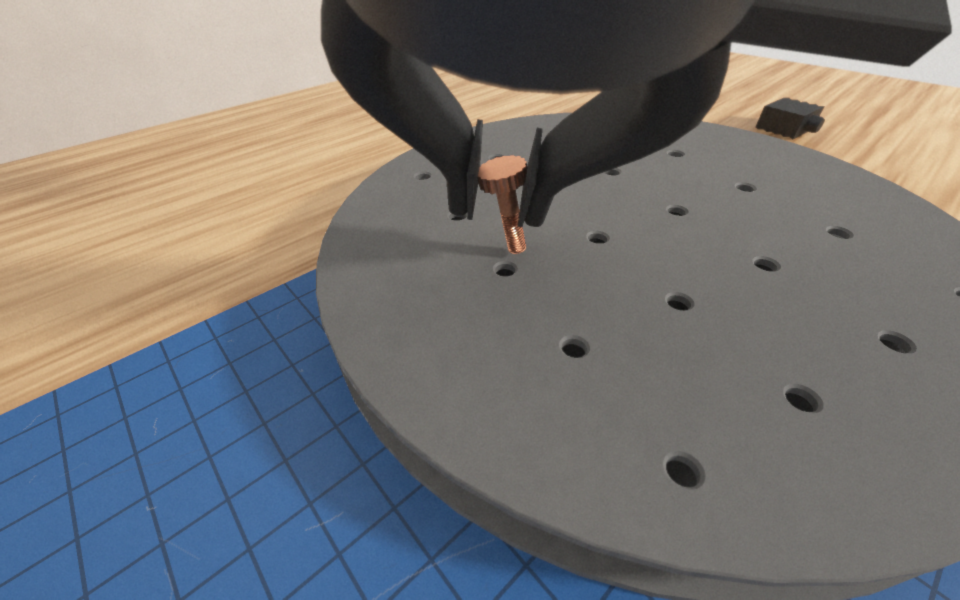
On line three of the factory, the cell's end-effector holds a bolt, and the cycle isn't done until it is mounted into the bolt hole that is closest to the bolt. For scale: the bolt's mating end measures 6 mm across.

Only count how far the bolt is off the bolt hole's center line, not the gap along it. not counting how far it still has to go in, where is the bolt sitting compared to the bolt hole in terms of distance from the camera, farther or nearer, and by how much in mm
farther, 7.5 mm
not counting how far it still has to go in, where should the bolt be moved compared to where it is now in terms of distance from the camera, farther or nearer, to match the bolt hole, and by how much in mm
nearer, 7.5 mm
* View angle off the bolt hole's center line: 51°
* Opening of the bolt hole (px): [505, 268]
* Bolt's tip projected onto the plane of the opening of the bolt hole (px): [517, 254]
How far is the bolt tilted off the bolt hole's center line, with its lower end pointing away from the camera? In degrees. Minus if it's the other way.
0
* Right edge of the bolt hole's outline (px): [515, 268]
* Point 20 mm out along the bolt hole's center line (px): [506, 213]
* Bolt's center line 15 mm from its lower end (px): [509, 208]
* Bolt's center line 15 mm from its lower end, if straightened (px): [519, 208]
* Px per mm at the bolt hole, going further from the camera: 2.0
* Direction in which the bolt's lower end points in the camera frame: [0.23, 0.72, 0.66]
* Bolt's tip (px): [517, 248]
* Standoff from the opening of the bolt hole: 2.3 mm
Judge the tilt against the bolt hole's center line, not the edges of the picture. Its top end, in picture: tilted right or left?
left
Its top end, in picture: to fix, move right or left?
right
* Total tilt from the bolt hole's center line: 12°
